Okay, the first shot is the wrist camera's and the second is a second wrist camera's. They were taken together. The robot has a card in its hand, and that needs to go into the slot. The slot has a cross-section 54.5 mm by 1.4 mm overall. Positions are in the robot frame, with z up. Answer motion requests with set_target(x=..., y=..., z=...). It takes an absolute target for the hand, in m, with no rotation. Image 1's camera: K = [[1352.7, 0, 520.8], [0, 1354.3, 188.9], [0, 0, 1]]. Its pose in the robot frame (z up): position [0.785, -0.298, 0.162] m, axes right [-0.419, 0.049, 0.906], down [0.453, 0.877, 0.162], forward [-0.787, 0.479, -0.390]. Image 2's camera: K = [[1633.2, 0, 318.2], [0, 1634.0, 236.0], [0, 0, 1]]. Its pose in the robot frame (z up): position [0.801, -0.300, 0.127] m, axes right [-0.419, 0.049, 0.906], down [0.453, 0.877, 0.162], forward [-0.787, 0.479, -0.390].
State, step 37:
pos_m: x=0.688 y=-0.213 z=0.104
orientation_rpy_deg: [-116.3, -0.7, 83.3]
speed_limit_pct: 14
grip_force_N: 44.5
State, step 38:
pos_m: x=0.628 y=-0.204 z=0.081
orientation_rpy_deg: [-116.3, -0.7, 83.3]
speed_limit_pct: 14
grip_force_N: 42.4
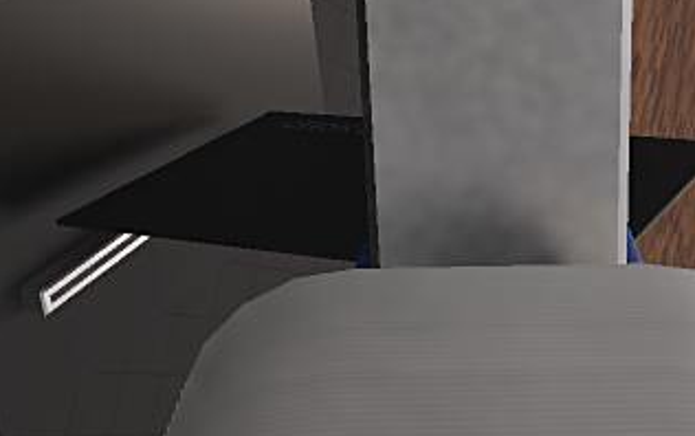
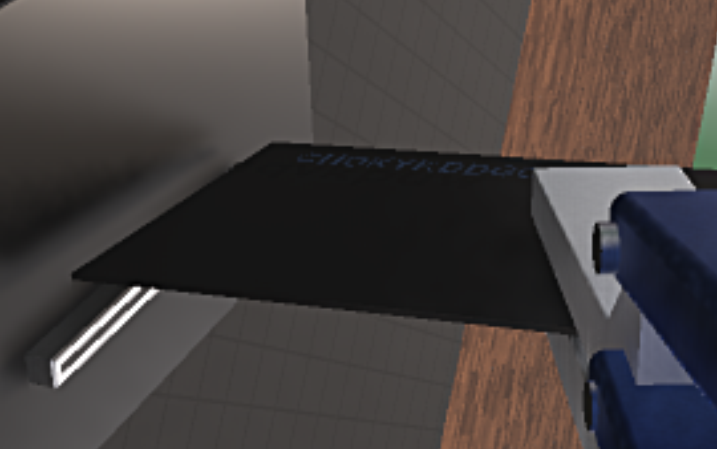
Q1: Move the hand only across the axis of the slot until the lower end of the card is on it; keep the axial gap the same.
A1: set_target(x=0.632, y=-0.196, z=0.081)
